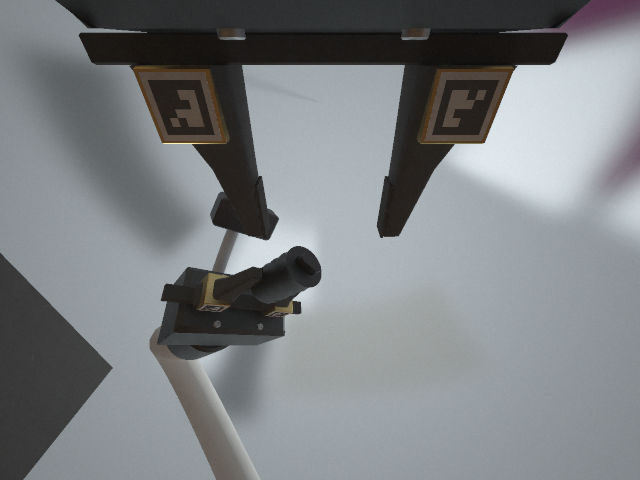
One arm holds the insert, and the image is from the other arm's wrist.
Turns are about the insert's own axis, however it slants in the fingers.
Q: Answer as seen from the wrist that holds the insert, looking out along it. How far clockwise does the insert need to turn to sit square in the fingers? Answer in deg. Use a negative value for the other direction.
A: 25.7

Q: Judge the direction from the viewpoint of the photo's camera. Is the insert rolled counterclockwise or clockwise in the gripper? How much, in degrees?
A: 25.7° clockwise

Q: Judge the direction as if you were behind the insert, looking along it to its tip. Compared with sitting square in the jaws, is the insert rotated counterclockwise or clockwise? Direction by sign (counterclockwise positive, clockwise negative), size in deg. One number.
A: 25.7
